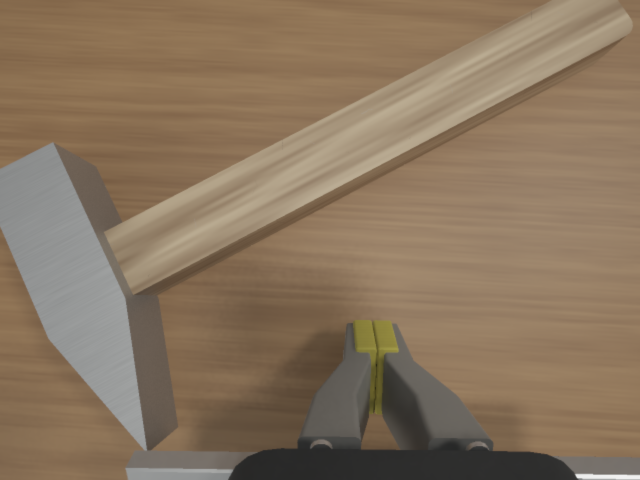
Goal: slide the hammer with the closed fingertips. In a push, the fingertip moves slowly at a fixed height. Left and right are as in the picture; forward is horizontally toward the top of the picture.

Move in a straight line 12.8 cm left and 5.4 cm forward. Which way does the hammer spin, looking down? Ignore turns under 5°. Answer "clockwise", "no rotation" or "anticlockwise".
anticlockwise
